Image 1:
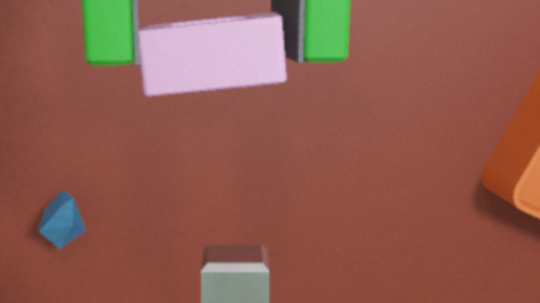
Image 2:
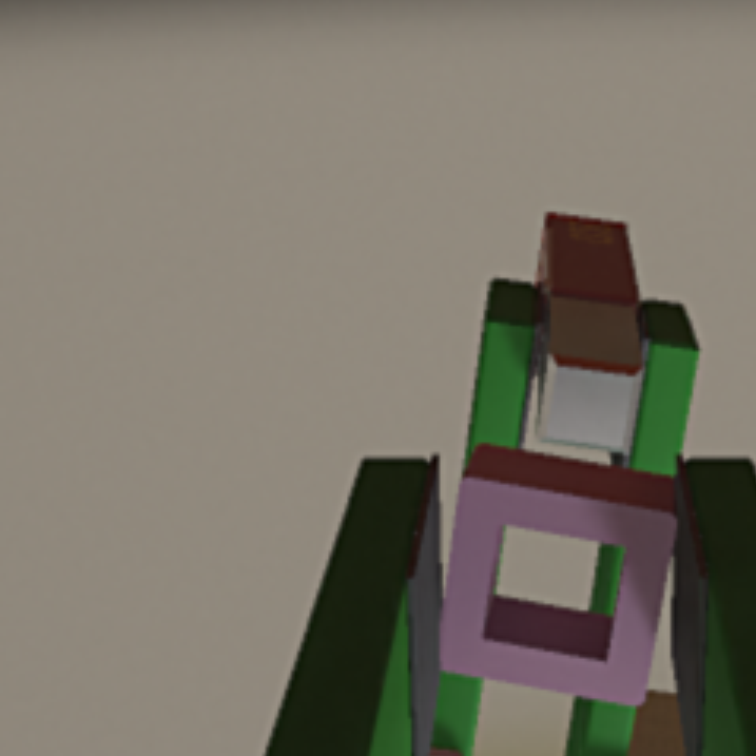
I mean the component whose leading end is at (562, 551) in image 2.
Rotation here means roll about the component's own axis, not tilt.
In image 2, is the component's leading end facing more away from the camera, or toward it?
away
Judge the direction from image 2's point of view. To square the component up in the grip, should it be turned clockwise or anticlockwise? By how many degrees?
8.3° anticlockwise
